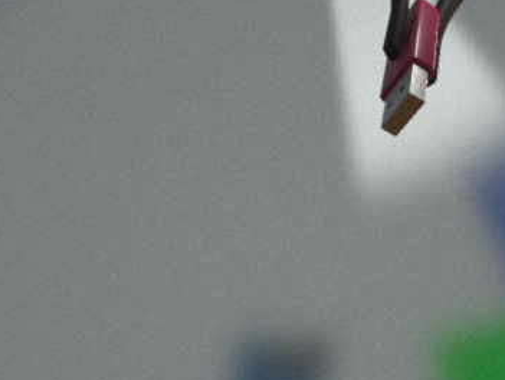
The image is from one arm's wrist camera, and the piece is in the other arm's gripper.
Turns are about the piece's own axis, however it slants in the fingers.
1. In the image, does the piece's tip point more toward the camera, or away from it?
toward
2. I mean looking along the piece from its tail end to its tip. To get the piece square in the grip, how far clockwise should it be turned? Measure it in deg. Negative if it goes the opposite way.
-9.6
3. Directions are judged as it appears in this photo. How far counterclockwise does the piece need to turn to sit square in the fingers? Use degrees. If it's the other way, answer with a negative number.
-9.6
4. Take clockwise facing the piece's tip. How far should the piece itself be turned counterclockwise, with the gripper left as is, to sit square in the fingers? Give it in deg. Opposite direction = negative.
-9.6
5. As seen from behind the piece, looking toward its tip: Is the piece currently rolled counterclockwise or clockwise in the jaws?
clockwise
